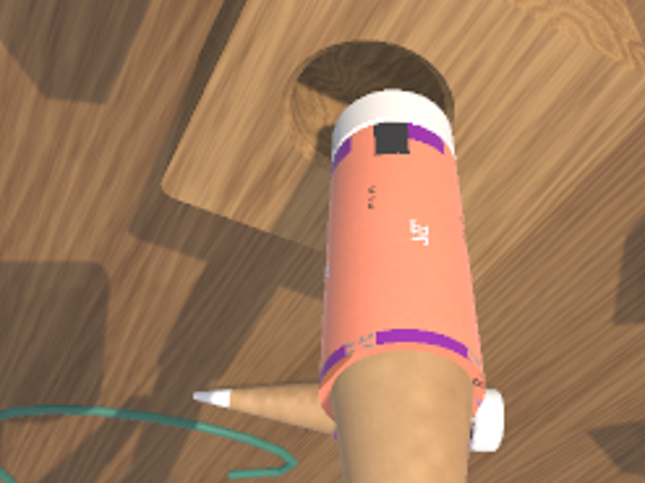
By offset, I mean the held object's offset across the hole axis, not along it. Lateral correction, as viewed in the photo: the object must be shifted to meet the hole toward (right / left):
Left
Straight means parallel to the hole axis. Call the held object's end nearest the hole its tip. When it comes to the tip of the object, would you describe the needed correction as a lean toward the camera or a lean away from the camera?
Toward
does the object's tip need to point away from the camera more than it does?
no
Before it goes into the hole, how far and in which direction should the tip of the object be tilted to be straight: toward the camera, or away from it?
3° toward the camera
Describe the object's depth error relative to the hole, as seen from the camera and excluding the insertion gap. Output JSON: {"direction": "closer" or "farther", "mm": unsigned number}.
{"direction": "farther", "mm": 4}
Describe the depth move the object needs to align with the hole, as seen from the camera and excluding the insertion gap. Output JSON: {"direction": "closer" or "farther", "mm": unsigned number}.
{"direction": "closer", "mm": 4}
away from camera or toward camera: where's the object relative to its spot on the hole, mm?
away from camera, 4 mm
